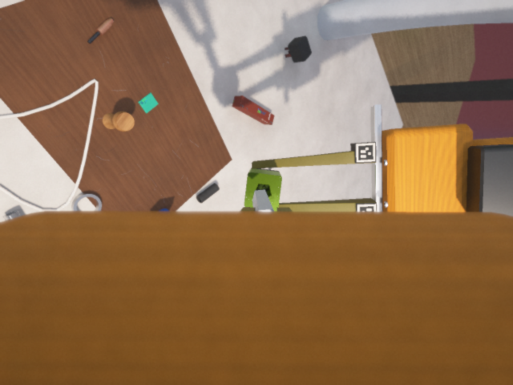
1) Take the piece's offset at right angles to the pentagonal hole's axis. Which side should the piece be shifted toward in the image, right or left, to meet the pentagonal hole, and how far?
Right, 2 mm
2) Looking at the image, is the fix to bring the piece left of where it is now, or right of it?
The fix is to bring it right.
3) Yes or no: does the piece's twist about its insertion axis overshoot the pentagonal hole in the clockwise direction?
No
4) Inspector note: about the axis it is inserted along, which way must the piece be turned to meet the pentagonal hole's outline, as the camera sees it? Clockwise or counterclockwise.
clockwise
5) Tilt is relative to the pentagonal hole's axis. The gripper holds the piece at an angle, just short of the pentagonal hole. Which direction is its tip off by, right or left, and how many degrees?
Left, 4 degrees
